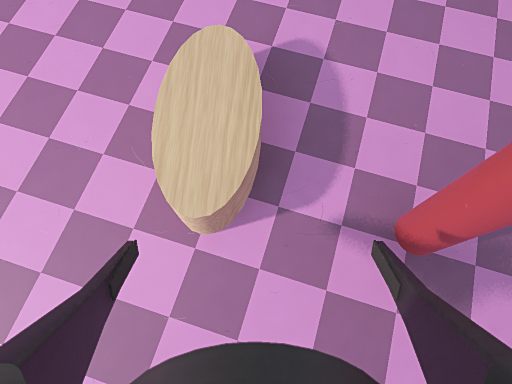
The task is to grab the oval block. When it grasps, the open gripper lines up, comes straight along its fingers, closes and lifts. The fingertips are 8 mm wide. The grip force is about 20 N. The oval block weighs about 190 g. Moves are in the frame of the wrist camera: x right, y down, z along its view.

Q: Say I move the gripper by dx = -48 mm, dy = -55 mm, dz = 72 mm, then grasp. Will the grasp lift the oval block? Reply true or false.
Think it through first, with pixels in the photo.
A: Open fingertips: (104, 148) and (264, 148)
Their height above the table: 20 mm
Way in: clear.
The fingers overlap it by 35 mm from their tips.
Width at the pads: 65 mm
Once gripped, the pads press on it about 5° from head-on.
Weight: about 190 g
Center of mass: (212, 127)
The pads can hold that.
Answer: true

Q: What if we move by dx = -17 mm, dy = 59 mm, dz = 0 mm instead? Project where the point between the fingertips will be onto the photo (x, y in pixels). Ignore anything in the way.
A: (217, 374)

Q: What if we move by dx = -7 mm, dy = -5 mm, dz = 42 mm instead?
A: (243, 226)

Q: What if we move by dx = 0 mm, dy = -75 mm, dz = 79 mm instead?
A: (255, 121)

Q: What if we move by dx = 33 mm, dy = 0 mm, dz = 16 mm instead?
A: (319, 241)
